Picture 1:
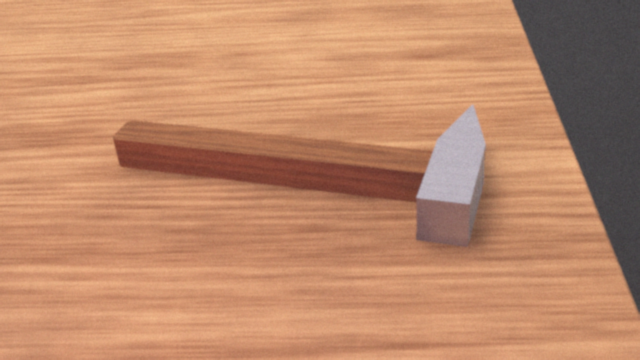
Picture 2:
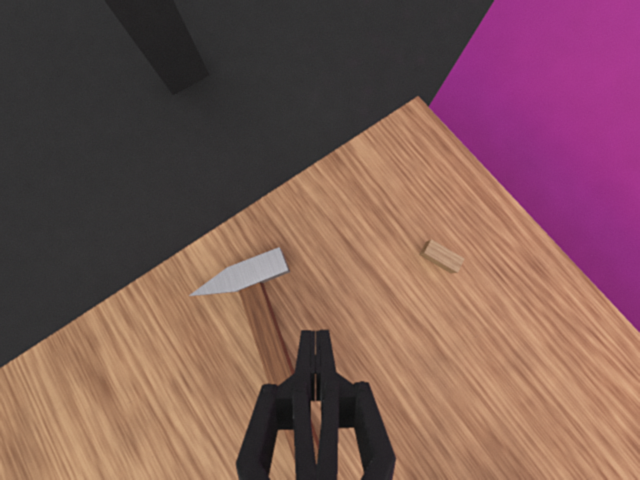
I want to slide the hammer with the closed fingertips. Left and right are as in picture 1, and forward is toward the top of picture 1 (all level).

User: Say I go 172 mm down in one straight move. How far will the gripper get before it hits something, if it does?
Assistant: About 158 mm
